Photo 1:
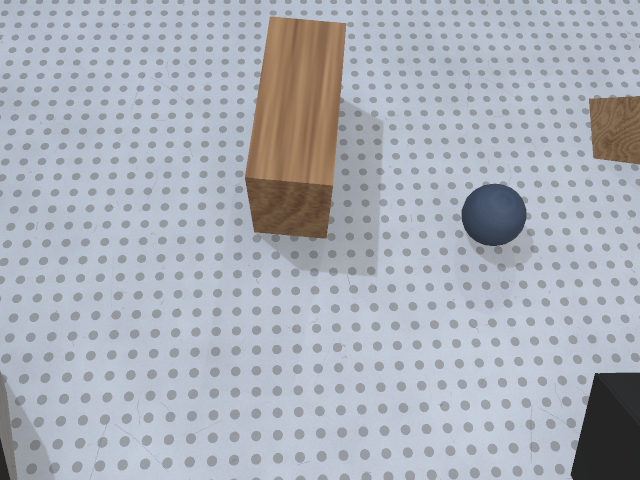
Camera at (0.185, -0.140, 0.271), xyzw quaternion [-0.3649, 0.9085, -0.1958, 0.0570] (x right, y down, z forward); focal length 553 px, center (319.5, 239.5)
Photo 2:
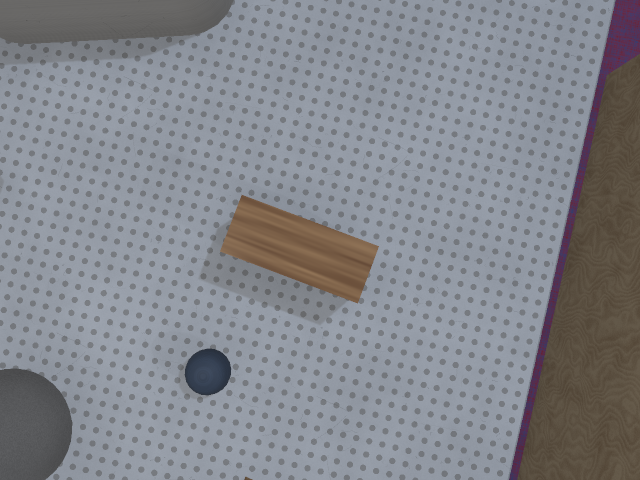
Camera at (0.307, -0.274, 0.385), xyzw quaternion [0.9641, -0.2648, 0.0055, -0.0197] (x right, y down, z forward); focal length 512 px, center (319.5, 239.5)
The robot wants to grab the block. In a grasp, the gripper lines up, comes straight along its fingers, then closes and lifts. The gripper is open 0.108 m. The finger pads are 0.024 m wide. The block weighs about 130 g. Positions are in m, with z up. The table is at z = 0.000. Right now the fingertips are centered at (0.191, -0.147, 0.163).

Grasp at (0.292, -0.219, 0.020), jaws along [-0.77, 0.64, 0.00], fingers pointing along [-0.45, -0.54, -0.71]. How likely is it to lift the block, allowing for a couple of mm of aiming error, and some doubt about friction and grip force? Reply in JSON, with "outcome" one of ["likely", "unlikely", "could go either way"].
{"outcome": "unlikely"}

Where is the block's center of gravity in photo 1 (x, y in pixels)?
(299, 130)
